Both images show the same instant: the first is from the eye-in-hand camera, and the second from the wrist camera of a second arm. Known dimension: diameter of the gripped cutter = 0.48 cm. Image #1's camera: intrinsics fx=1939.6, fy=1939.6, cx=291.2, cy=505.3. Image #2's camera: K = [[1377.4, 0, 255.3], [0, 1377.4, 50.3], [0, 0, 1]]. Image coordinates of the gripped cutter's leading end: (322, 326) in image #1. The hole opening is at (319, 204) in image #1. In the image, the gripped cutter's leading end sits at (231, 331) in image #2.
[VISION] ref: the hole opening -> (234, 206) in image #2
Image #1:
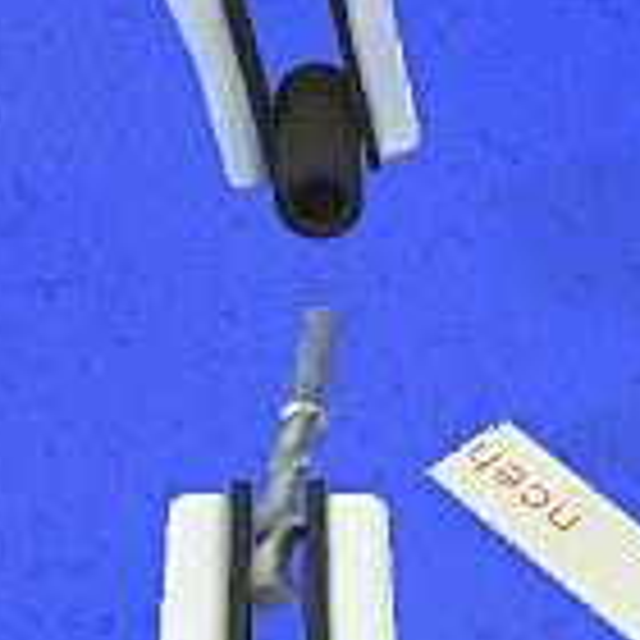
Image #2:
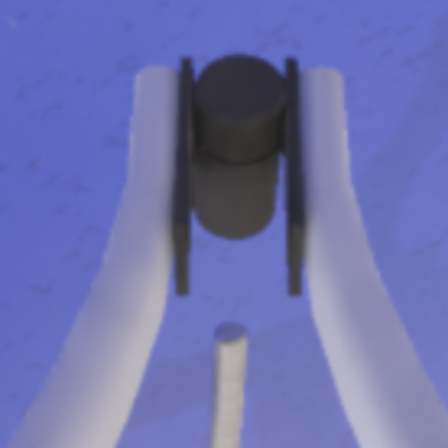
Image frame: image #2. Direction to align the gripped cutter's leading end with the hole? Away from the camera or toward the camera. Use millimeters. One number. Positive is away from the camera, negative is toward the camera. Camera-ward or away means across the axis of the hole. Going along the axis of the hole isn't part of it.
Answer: 3
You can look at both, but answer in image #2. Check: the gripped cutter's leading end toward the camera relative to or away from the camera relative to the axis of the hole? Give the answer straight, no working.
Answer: Toward
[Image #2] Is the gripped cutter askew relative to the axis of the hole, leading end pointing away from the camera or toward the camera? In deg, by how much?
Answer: Away, 18°
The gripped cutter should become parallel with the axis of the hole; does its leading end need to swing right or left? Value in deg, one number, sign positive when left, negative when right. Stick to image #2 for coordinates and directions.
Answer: 0
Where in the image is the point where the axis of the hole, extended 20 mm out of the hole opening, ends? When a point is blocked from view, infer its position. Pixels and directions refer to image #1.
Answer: (322, 308)
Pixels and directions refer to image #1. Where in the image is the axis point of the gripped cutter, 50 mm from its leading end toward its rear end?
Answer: (280, 538)
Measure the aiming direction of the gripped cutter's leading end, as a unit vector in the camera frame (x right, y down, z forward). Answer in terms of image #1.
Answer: [0.08, -0.43, 0.90]
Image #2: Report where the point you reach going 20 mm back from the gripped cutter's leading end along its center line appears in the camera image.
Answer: (224, 432)
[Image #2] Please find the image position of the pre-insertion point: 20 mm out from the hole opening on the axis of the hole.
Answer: (229, 288)
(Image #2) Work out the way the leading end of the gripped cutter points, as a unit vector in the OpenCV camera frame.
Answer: [0.06, -0.85, -0.53]
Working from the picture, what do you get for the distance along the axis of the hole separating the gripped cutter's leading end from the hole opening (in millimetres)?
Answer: 27 mm
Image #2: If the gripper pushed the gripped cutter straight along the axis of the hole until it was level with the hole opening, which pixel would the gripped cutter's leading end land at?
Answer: (238, 225)
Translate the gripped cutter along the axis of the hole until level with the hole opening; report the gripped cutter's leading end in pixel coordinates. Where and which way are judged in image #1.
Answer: (318, 184)
